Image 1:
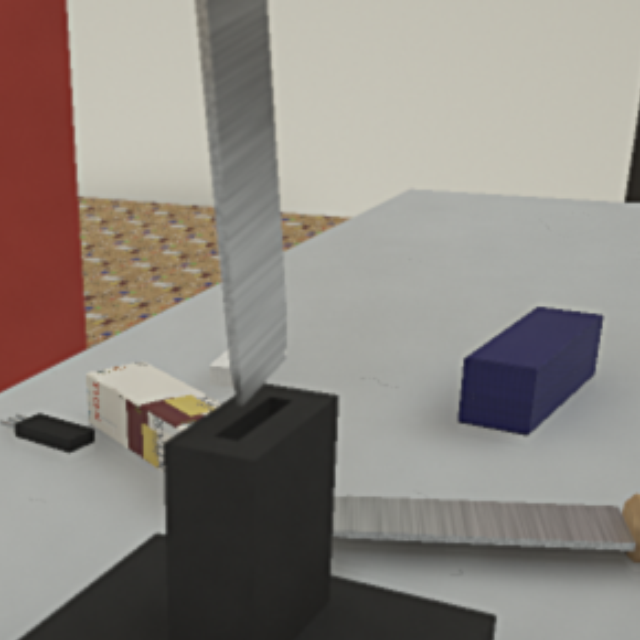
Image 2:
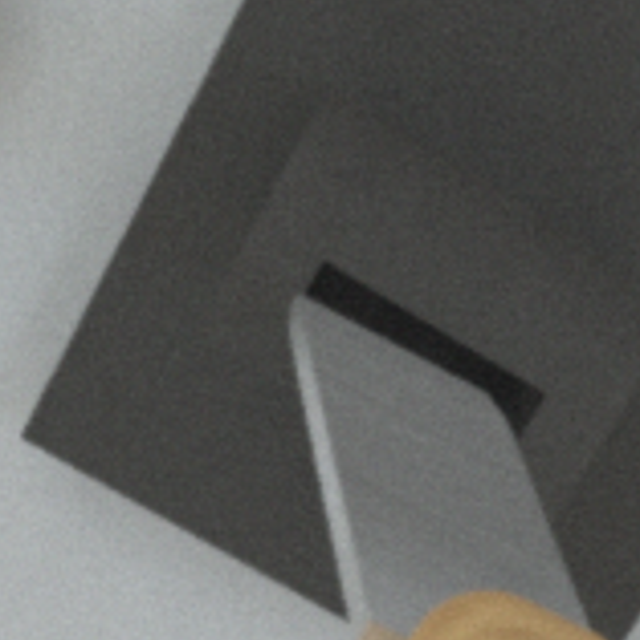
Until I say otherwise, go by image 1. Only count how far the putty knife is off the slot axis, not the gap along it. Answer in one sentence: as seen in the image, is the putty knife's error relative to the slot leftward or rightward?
Its error is rightward.
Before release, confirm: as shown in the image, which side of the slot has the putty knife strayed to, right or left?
Right
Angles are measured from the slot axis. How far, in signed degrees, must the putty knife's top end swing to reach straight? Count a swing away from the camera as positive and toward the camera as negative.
+9°
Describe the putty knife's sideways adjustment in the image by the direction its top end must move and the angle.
Right, 5°
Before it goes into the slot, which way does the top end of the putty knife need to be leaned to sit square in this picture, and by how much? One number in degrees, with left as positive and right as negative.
-5°
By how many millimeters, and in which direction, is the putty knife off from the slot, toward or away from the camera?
2.6 mm away from the camera
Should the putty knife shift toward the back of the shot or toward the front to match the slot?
Toward the front
